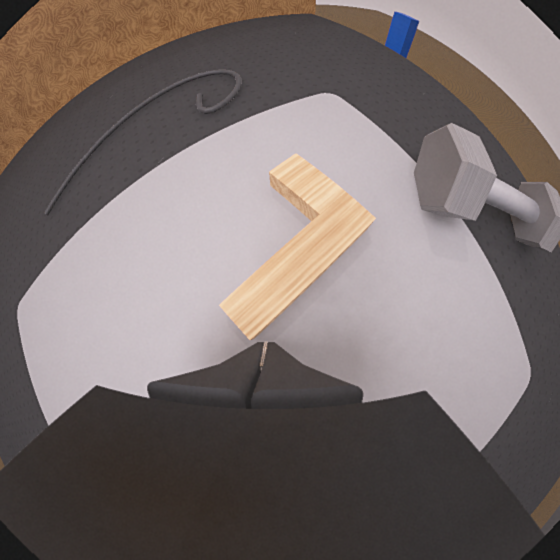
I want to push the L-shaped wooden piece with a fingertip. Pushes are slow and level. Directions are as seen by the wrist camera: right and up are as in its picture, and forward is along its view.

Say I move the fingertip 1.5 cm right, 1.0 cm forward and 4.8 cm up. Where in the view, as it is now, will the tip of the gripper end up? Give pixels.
[293, 268]

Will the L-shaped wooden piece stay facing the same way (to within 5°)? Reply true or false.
false

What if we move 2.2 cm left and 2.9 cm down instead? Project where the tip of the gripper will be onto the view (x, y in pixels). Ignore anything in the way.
[231, 398]
